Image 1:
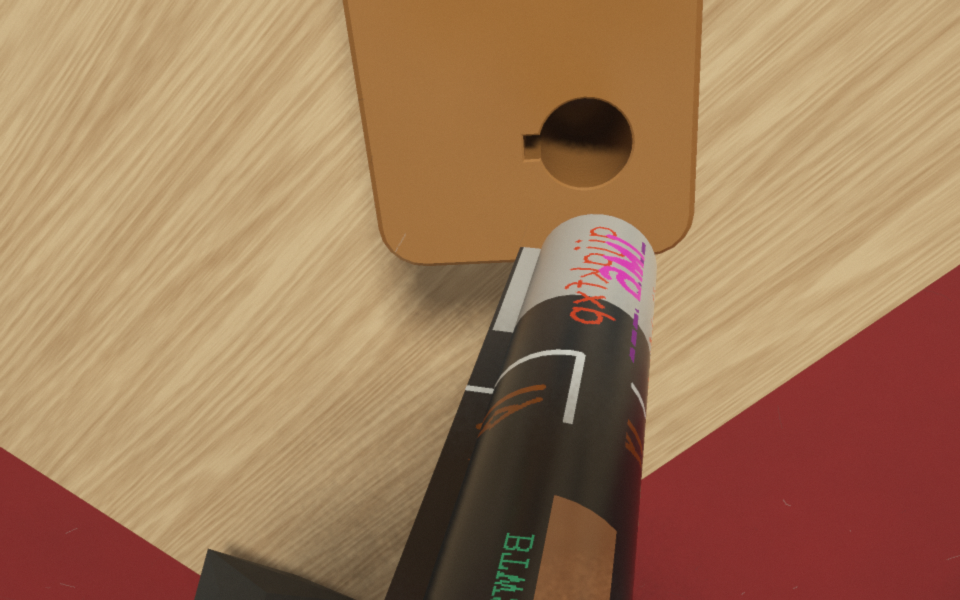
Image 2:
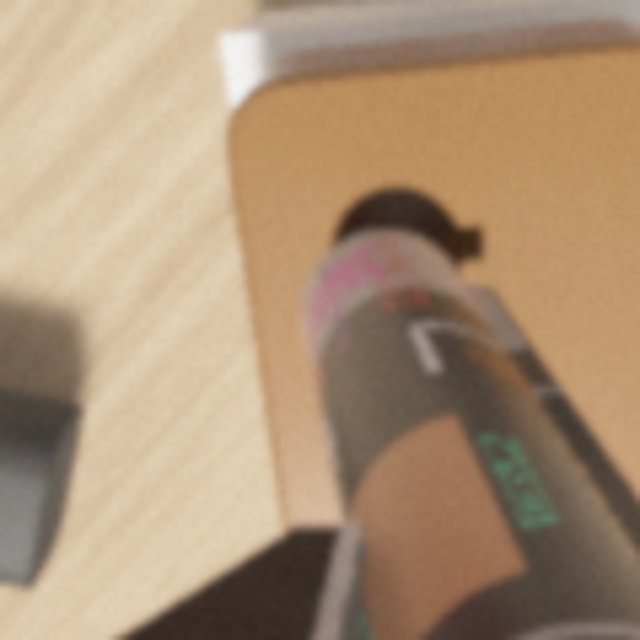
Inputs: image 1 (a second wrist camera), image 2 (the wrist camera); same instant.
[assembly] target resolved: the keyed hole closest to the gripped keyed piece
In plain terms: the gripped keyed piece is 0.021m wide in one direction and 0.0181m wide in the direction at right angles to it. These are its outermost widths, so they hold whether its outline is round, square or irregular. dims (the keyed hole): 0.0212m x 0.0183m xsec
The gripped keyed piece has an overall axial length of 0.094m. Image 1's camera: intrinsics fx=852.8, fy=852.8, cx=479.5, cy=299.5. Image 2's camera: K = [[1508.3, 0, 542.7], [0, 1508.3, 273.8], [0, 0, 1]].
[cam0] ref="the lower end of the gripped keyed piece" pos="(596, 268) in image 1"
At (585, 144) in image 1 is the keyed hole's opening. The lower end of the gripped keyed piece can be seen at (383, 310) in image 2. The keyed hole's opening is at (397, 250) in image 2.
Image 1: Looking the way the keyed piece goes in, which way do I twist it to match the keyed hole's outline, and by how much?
Counterclockwise, 5°
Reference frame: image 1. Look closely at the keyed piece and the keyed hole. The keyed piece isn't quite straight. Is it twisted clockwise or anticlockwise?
clockwise
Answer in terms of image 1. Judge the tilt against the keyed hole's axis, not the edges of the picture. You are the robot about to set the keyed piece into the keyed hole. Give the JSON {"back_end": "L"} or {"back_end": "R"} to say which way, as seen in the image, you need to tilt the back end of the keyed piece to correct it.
{"back_end": "R"}
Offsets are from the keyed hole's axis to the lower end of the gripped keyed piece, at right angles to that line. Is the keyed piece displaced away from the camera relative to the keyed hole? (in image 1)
Yes
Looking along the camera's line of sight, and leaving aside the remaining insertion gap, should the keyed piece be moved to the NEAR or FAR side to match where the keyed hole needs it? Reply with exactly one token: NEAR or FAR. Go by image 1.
NEAR
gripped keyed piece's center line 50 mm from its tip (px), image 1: (551, 491)
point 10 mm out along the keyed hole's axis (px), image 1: (587, 163)
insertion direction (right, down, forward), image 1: [0.07, -0.50, 0.87]
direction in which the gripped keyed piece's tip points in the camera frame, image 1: [0.21, -0.49, 0.84]
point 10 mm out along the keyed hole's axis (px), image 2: (395, 268)
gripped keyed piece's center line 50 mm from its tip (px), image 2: (452, 479)
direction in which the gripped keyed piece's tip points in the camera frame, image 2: [-0.21, -0.24, 0.95]
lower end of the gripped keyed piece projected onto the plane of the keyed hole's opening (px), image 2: (394, 222)
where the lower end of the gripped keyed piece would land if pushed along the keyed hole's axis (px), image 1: (585, 164)
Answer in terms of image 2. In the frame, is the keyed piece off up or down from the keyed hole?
up
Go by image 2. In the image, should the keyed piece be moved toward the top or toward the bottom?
Bottom
